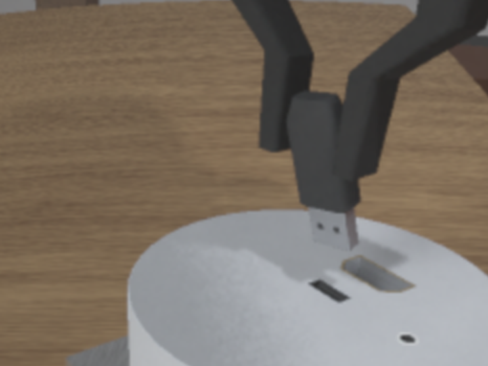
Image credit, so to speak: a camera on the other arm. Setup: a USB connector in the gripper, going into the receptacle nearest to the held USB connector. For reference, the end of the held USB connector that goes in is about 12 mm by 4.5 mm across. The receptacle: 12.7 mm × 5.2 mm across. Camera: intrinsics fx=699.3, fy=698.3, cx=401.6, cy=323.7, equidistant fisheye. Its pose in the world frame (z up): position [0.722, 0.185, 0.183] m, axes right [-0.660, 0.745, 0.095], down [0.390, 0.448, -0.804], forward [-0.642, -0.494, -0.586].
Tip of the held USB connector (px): (336, 243)
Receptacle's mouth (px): (329, 290)
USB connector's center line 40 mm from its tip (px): (315, 99)
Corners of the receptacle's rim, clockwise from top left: (306, 283), (320, 279), (352, 298), (338, 303)
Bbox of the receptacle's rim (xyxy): [306, 279, 352, 303]
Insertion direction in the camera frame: [-0.18, 0.85, 0.50]
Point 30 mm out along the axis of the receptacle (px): (344, 188)
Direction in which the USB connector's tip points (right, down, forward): [0.08, 0.80, 0.59]
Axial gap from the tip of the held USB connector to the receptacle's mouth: 15 mm
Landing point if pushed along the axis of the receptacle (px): (329, 290)
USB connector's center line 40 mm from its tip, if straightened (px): (359, 96)
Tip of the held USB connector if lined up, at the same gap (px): (336, 243)
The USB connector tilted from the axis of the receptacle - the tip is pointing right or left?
Right
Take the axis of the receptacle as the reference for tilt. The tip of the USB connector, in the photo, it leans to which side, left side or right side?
right
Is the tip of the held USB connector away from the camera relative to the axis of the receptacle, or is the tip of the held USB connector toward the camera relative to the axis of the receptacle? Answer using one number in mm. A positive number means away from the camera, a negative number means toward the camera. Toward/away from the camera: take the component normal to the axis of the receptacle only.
0
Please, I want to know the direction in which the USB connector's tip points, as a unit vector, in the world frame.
[-0.12, 0.12, -0.98]
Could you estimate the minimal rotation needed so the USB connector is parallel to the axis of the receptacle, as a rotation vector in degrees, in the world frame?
[-7, -14, -1]
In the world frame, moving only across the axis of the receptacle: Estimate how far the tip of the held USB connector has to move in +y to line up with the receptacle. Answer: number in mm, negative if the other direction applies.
0
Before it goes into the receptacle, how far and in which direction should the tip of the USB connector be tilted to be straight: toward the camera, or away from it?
6° toward the camera
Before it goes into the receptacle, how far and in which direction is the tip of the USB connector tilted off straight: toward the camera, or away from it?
6° away from the camera
